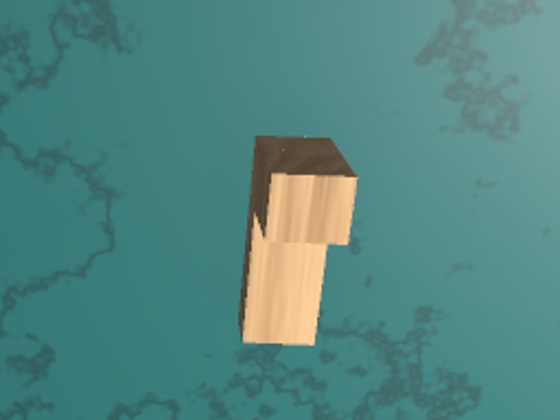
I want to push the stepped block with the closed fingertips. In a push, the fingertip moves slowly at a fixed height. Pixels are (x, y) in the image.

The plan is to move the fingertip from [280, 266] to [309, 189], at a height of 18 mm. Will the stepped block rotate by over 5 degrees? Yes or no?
No
